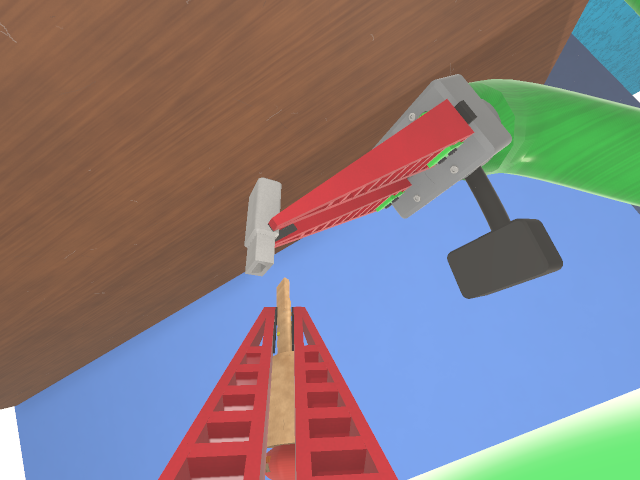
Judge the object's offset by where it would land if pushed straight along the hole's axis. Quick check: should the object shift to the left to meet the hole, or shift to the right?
It should shift to the left.
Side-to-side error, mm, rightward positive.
10.7 mm
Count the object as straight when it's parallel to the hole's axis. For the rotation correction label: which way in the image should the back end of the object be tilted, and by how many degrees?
Left, 2.7°
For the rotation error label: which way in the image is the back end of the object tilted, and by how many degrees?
Right, 2.7°
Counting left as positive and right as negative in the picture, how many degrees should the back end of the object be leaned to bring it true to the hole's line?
2.7°
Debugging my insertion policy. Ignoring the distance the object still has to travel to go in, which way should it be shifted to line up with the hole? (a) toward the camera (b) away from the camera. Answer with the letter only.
a
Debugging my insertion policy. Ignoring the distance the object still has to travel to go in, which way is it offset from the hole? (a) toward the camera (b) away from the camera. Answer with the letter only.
b
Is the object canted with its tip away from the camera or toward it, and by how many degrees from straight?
Tip away from the camera, 7.2°
